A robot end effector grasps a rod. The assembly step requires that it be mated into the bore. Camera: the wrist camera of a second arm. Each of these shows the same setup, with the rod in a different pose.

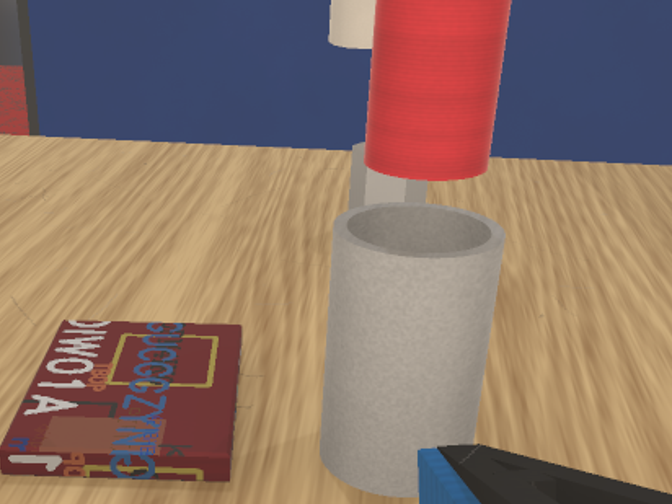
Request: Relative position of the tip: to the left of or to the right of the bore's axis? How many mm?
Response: 0 mm
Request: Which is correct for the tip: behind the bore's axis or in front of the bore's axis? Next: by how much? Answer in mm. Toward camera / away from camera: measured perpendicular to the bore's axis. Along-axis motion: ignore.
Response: 0 mm
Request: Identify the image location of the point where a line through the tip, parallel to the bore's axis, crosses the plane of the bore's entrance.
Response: (418, 228)

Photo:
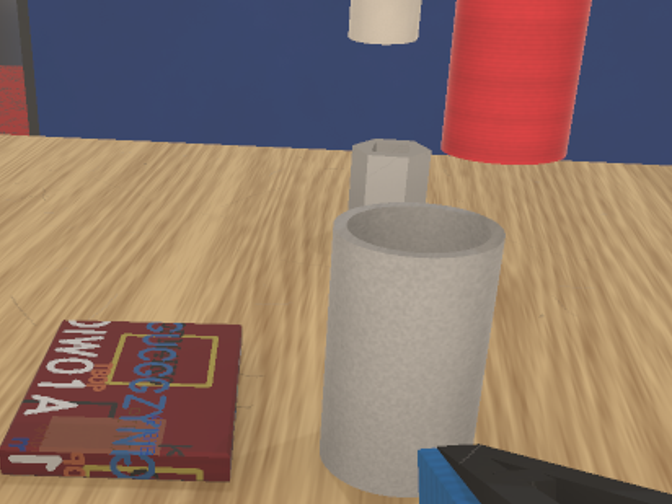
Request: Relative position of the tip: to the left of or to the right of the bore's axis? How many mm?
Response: 11 mm right
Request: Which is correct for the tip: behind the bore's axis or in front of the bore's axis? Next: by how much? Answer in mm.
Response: 5 mm behind
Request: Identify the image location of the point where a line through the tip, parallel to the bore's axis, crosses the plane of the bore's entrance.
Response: (491, 223)

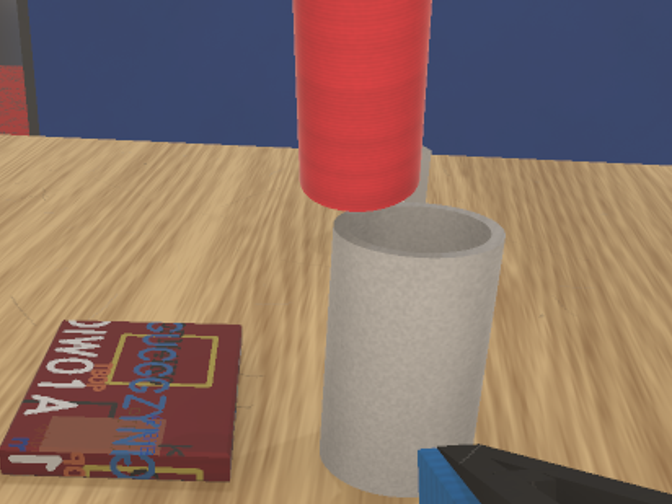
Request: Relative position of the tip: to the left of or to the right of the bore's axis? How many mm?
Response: 10 mm left
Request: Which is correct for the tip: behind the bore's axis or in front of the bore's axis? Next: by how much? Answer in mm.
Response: 1 mm behind
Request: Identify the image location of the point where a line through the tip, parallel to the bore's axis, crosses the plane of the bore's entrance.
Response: (355, 222)

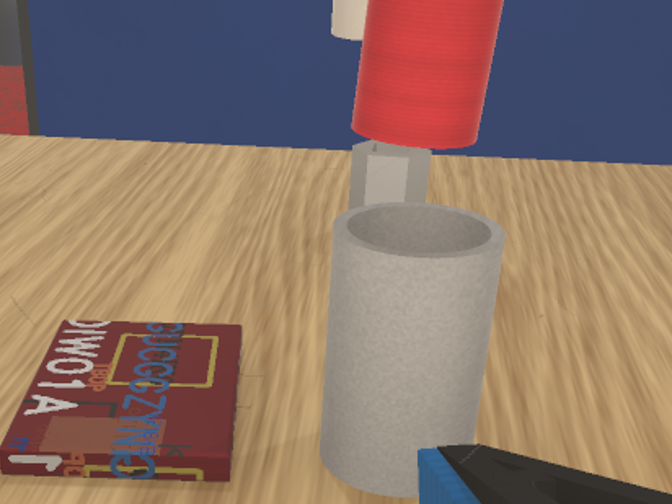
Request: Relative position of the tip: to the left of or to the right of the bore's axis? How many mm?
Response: 2 mm left
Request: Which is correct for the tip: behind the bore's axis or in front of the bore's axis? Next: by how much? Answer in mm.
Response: 1 mm in front
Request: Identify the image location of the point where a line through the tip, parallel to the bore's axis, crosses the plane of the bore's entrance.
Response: (403, 228)

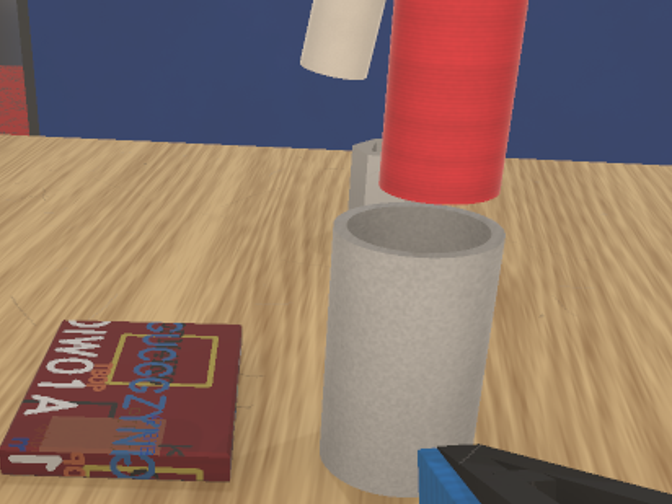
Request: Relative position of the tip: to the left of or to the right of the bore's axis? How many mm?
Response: 2 mm right
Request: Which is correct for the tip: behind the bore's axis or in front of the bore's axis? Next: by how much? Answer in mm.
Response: 2 mm behind
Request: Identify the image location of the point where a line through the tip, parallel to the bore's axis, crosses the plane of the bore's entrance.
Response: (434, 224)

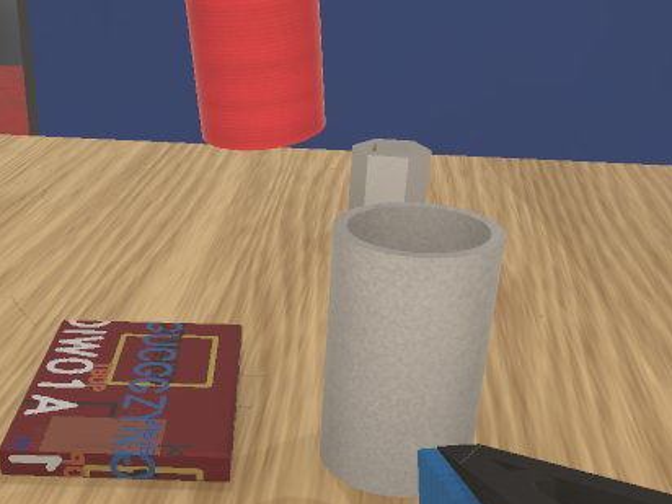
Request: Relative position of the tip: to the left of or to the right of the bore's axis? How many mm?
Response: 24 mm left
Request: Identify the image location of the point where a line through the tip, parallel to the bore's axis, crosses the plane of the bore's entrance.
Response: (261, 225)
